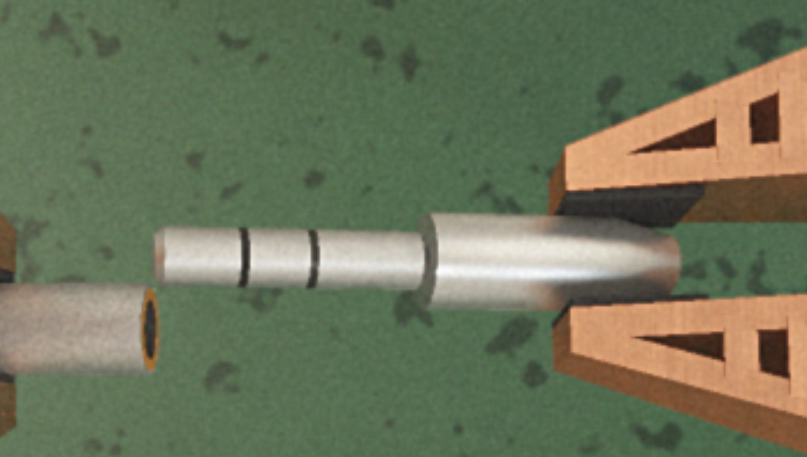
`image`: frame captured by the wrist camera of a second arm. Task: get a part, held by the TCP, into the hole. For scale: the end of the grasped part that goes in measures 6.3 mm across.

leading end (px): [153, 255]
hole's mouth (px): [150, 329]
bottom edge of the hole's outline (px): [150, 359]
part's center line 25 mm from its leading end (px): [380, 260]
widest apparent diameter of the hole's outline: 61 px
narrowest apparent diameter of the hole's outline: 12 px
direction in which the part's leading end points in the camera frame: [-0.98, 0.01, -0.18]
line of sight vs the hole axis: 78°
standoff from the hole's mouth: 0.8 mm
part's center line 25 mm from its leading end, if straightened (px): [388, 255]
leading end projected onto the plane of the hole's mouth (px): [146, 255]
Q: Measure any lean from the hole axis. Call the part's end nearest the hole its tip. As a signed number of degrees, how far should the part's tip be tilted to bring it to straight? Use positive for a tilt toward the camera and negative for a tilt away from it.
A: -17°
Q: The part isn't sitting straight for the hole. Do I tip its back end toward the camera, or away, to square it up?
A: Toward
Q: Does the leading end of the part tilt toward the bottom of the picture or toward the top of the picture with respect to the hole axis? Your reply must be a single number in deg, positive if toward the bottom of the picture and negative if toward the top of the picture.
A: -1
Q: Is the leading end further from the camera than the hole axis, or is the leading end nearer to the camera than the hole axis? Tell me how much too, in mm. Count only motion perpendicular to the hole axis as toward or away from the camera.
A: 1.8 mm nearer
